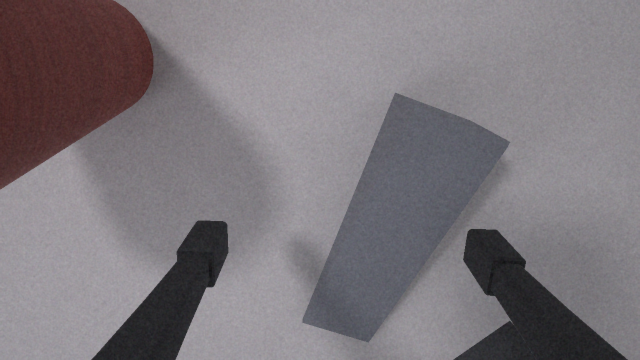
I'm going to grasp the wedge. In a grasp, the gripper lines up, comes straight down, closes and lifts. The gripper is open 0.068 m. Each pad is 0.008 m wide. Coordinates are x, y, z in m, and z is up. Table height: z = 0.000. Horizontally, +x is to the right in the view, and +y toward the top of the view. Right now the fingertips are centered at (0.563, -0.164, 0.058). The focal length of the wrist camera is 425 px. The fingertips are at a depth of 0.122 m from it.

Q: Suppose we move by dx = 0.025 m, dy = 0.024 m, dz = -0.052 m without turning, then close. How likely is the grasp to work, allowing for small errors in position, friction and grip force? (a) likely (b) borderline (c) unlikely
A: a

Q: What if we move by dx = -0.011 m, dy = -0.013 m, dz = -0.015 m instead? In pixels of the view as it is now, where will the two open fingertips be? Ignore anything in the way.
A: (205, 254) and (412, 260)

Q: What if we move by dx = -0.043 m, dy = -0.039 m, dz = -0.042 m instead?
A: (148, 278) and (315, 283)

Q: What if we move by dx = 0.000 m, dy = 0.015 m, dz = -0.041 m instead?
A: (248, 150) and (432, 156)
